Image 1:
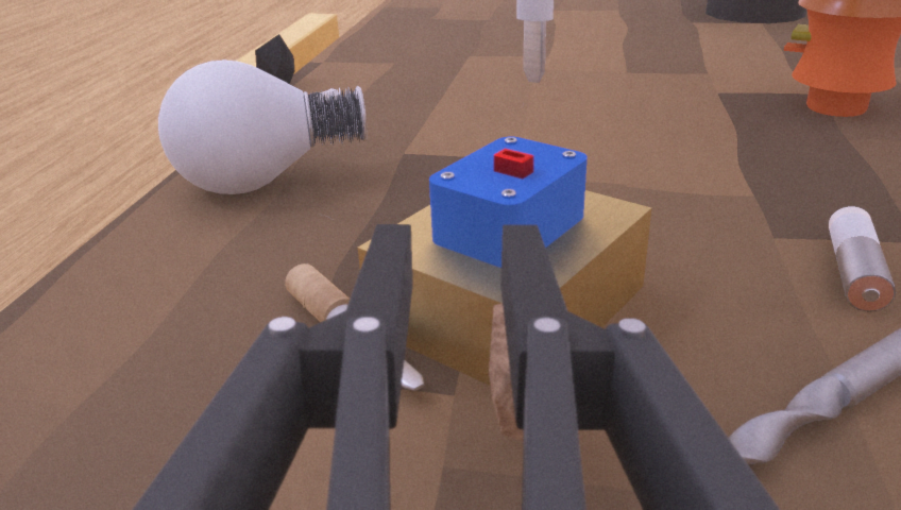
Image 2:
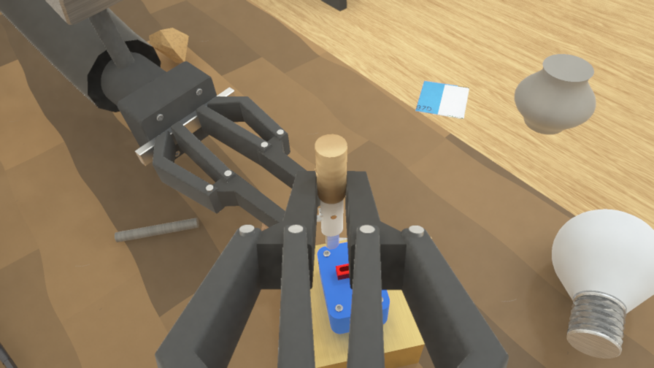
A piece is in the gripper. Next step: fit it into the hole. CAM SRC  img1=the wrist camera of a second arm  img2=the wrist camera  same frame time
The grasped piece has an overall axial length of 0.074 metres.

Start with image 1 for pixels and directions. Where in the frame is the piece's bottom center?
x=534, y=81
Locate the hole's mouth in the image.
x=513, y=154
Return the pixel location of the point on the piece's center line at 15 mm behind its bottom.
x=534, y=26
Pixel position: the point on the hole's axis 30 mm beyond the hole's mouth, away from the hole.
x=514, y=53
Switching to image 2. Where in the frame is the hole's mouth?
x=345, y=268
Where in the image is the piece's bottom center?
x=332, y=248
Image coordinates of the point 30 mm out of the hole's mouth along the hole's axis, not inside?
x=344, y=238
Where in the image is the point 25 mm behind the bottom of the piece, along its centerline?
x=332, y=220
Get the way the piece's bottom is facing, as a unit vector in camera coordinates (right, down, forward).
[0.02, 0.63, 0.78]
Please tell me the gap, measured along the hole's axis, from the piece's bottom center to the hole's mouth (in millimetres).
23.1
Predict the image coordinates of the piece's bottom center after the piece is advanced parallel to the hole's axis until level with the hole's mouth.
x=334, y=270
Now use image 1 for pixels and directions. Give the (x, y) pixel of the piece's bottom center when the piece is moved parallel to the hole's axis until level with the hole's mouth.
x=532, y=159
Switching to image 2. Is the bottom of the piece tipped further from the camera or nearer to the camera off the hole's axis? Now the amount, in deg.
1.4° further
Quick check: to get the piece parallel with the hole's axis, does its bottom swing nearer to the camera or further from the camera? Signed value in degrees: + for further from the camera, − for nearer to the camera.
-1.4
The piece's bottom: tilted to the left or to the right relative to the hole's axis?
Left
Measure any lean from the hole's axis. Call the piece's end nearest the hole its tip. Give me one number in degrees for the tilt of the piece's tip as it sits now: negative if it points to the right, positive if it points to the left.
+1.8°
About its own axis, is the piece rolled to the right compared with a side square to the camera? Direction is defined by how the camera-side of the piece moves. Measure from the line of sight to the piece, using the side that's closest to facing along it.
Yes
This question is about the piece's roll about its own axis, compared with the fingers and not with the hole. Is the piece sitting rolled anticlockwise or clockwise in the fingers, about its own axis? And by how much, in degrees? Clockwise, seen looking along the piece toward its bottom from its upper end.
12.1° anticlockwise
